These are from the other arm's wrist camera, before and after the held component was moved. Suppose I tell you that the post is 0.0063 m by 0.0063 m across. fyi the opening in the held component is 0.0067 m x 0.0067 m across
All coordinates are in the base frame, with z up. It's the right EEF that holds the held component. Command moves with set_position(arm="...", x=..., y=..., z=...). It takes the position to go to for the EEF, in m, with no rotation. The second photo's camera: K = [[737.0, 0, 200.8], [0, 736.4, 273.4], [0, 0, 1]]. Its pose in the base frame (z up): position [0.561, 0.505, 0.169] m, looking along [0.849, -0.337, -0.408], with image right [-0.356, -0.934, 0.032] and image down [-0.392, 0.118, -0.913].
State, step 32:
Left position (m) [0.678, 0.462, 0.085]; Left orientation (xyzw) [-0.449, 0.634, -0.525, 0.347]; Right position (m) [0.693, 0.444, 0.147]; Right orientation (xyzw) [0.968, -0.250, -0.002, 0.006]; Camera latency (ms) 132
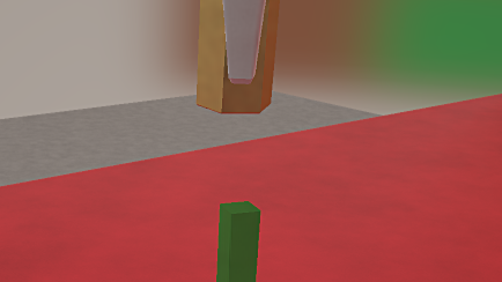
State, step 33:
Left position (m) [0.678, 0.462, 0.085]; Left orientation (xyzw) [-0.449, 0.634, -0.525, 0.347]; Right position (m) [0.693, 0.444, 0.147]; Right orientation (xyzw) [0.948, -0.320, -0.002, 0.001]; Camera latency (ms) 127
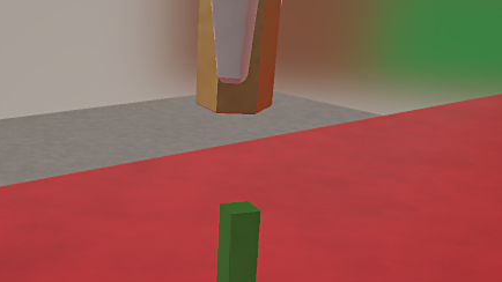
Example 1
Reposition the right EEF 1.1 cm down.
set_position(arm="right", x=0.693, y=0.444, z=0.136)
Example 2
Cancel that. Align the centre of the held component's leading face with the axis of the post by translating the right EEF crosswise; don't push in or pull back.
set_position(arm="right", x=0.684, y=0.446, z=0.147)
